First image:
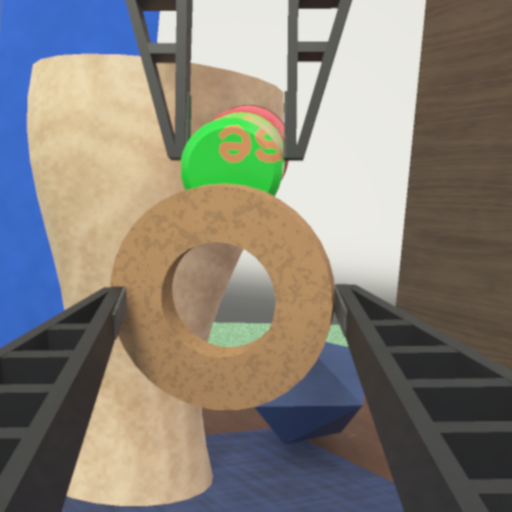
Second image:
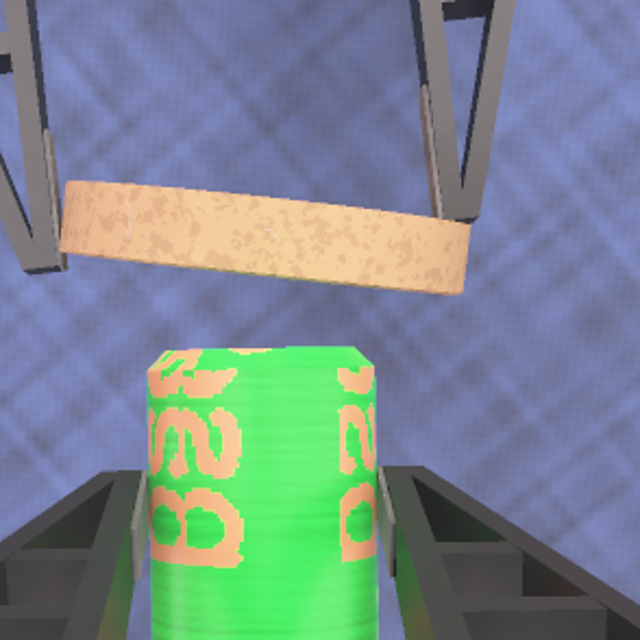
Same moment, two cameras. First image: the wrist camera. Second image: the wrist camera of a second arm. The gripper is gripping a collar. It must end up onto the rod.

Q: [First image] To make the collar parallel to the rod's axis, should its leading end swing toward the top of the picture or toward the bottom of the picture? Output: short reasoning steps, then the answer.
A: Leading end at x=226, y=292
10 mm back along its center line: x=215, y=302
If it were straight, that would be at x=221, y=306
The difference has a component of 3.4 px toward the top of the picture
At about 4.64 px/mm, that's 3.4 / 4.64 = 0.7 mm
Its back end leans asin(0.7 / 10) = 4° that way, so its leading end points toward the bottom of the picture
Answer: up
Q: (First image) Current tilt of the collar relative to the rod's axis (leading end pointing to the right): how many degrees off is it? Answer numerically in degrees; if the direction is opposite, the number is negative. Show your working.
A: Leading end at x=226, y=292
10 mm back along its center line: x=215, y=302
If it were straight, that would be at x=221, y=306
The difference has a component of 6.1 px to the left
At about 4.81 px/mm, that's 6.1 / 4.81 = 1.3 mm
Its back end leans asin(1.3 / 10) = 7° that way, so its leading end points to the right
Answer: 7
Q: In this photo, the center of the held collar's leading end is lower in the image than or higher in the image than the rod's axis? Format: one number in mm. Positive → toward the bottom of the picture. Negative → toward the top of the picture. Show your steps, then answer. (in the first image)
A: Leading end at x=226, y=292, rod at x=230, y=170
Gap along the axis ≈ 9.4 mm
Pushed straight on, it lands at x=230, y=281
Its miss has a component of 110.3 px toward the bottom of the picture
Scale that way ≈ 4.29 px/mm
Offset = 110.3 / 4.29 = 25.7 mm
Answer: 25.7
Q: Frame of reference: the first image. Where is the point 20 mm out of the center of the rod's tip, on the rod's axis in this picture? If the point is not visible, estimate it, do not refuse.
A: x=220, y=182
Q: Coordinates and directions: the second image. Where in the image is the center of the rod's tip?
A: x=260, y=349
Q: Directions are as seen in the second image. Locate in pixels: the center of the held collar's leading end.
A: x=260, y=273
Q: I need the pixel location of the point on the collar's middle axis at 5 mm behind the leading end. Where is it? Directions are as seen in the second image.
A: x=265, y=231
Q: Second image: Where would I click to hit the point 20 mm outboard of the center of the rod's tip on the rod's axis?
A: x=256, y=153
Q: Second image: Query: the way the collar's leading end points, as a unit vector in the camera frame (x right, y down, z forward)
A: [-0.11, 0.99, 0.10]
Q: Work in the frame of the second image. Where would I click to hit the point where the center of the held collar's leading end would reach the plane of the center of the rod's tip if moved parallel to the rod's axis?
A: x=262, y=352
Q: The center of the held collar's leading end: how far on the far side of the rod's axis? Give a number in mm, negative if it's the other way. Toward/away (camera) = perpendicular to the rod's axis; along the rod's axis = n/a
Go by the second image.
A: 25.7
